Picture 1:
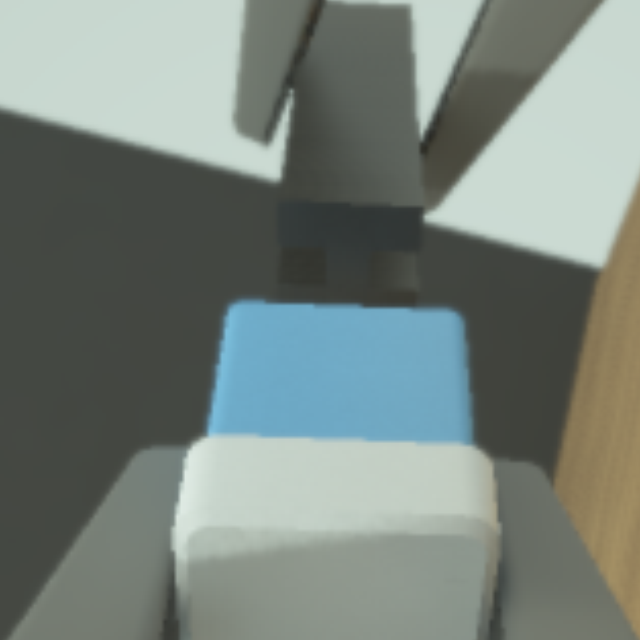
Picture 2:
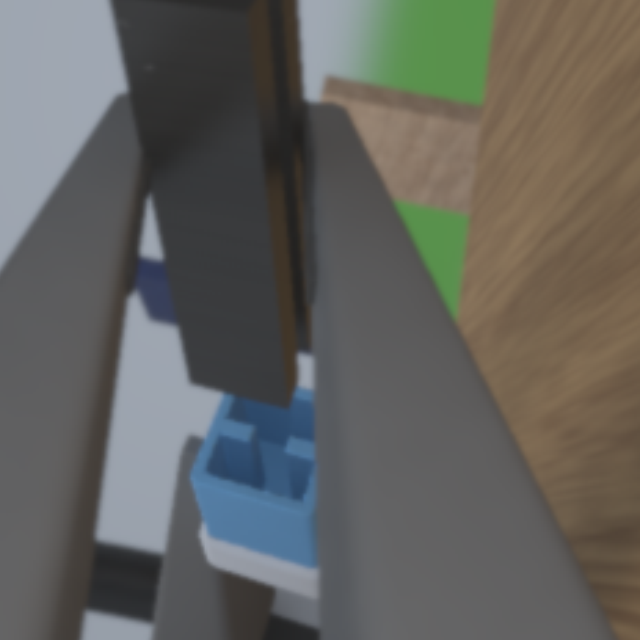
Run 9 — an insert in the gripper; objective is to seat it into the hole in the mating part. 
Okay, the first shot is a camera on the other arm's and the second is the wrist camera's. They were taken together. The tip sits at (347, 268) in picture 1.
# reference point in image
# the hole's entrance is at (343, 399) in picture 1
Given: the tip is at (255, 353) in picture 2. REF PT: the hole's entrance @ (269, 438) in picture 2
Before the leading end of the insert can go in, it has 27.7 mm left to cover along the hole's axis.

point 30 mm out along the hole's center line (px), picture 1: (348, 255)
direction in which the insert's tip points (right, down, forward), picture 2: [0.07, 0.79, 0.61]
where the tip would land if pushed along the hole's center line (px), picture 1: (342, 403)
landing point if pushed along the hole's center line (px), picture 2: (270, 435)
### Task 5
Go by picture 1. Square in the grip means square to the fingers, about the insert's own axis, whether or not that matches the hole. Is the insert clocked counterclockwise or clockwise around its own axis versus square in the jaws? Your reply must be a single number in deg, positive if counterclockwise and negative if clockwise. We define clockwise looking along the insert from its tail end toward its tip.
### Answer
-19
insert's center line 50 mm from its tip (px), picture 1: (354, 114)
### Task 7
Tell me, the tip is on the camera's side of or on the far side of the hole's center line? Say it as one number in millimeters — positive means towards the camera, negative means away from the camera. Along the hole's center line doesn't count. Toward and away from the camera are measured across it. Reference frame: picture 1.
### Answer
-1
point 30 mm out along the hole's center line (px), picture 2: (253, 348)
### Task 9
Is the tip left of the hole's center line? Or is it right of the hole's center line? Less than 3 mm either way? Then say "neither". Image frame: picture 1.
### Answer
neither
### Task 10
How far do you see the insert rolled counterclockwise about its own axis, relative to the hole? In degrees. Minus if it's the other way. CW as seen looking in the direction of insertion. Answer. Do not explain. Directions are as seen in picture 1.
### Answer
0
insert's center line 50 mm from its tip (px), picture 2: (226, 133)
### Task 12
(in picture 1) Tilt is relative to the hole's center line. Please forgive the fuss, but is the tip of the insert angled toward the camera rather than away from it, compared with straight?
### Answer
Yes
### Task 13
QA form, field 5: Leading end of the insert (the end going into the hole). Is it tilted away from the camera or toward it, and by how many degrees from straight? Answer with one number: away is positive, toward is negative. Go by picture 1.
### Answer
-3°
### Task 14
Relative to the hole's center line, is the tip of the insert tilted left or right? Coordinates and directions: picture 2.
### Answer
left
